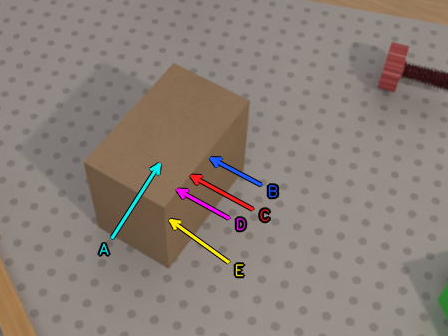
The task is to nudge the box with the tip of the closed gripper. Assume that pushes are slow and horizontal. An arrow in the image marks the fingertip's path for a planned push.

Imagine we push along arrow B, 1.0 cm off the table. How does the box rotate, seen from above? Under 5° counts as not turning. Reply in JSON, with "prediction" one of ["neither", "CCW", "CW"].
{"prediction": "CCW"}
